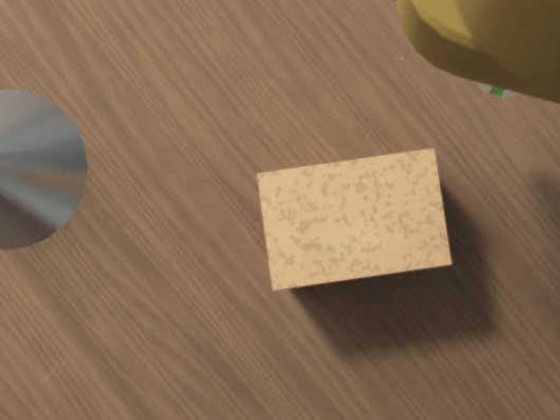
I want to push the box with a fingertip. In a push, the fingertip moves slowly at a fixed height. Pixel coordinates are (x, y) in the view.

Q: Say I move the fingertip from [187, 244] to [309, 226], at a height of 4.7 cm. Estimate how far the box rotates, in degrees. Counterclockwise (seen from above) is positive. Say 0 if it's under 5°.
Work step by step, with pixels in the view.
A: In the view, it goes mostly right.
The center of mass is at [355, 222].
The push's line passes through the center of mass.
Pushing right, through the center of mass, slides it with almost no turn.
Answer: 0
